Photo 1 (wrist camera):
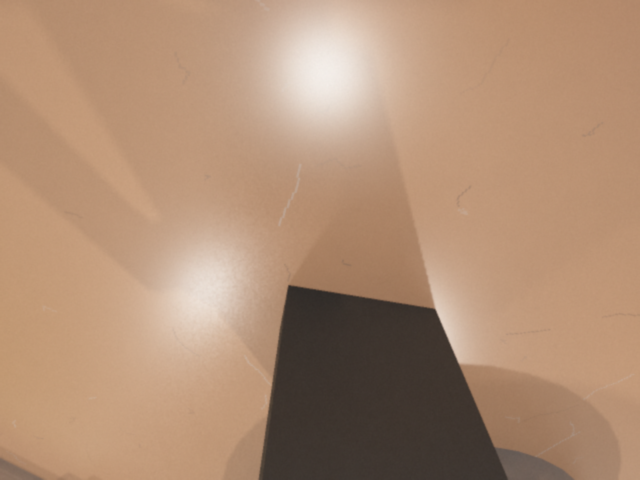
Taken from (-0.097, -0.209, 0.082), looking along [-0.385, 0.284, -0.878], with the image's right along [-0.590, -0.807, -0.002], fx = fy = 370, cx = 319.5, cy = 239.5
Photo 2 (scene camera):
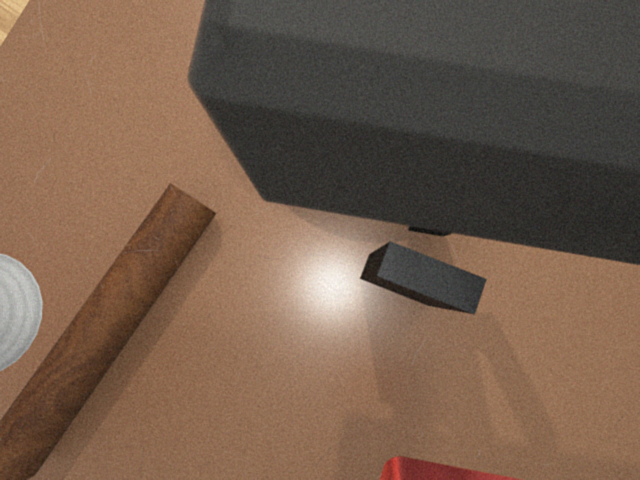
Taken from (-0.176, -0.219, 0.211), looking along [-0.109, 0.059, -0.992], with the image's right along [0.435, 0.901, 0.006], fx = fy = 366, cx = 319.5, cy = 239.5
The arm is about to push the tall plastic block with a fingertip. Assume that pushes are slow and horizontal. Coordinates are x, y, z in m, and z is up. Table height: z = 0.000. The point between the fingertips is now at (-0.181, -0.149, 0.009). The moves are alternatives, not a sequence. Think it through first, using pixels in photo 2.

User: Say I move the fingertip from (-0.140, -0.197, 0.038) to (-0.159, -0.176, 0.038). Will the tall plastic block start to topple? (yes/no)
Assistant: Center of mass: (412, 278)
Path: (395, 337) to (416, 280)
The push is 0.038 m up, and the edge of the base is 0.008 m past the center of mass.
Tipping takes table friction over about 0.2, and most tables have more.
Answer: yes

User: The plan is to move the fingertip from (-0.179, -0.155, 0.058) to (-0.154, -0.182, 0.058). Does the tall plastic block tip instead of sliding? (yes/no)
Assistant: Center of mass: (412, 278)
Path: (450, 214) to (422, 294)
The push is 0.058 m up, and the edge of the base is 0.008 m past the center of mass.
Tipping takes table friction over about 0.1, and most tables have more.
Answer: yes
